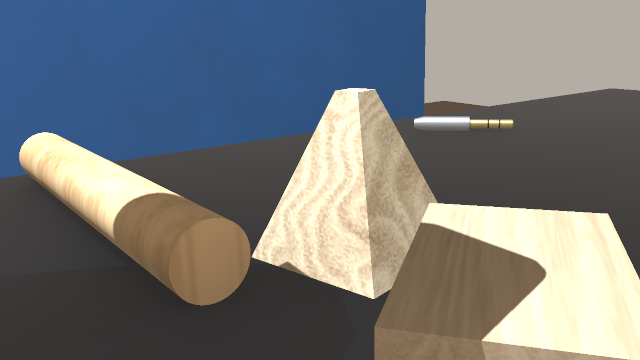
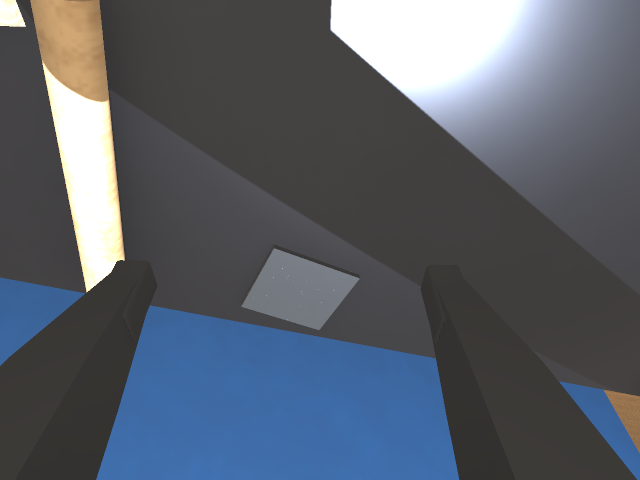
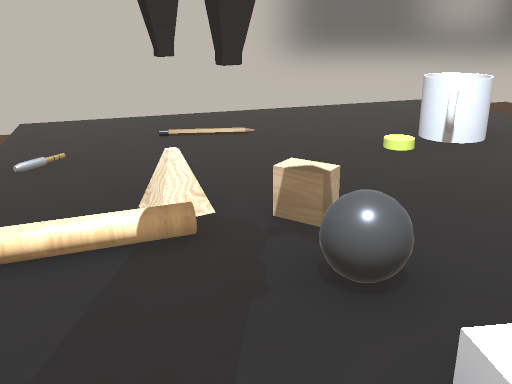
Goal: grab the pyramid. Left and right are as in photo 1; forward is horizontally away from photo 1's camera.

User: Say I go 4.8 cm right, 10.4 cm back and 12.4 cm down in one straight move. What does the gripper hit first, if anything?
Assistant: The ball
